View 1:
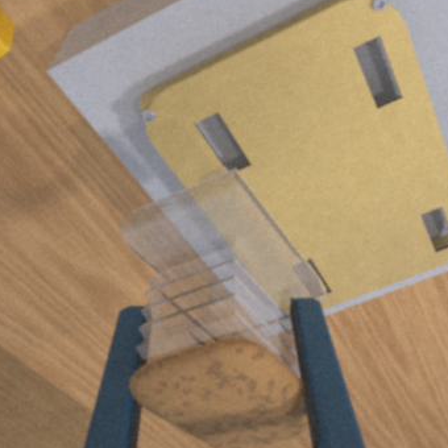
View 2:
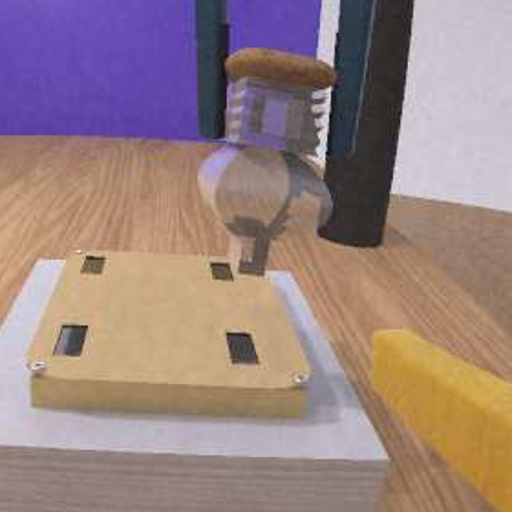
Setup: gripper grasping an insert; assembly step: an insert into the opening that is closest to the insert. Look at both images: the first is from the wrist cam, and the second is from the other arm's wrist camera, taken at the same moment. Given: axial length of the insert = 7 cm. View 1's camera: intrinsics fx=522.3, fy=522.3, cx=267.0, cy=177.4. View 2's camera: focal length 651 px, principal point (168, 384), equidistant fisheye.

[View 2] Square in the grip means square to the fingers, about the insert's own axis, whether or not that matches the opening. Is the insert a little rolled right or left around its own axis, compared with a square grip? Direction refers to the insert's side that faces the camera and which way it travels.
Right

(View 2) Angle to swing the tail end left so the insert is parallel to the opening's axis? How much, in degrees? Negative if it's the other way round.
3

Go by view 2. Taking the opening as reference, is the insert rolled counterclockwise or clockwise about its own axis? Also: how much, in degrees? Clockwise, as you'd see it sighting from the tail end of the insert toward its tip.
Counterclockwise, 1 deg

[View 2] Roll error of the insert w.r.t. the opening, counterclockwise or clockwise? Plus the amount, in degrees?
Counterclockwise, 1 deg

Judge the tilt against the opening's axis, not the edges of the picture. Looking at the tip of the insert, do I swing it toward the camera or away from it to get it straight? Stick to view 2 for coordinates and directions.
Away

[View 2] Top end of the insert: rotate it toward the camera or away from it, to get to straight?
Toward

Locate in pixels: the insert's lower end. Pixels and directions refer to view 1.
(231, 194)

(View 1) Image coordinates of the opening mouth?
(224, 144)

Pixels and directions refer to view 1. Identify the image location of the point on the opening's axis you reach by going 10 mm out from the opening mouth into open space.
(224, 160)

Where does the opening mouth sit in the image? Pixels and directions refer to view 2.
(241, 347)

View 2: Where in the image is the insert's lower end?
(244, 267)

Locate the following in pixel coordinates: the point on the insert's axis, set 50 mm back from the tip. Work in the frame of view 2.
(268, 118)

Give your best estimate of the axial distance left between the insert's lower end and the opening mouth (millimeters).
29.7 mm

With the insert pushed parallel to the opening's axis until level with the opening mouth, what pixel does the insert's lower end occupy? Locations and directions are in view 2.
(235, 347)

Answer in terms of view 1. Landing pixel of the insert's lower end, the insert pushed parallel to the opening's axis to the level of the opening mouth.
(229, 143)

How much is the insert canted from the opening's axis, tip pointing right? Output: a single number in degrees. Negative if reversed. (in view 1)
1

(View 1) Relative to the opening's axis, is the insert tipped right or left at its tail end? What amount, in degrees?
Left, 1 deg

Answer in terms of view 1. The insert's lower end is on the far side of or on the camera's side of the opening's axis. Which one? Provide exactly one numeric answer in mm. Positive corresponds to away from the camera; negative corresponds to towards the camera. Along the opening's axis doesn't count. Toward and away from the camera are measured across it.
-0.8
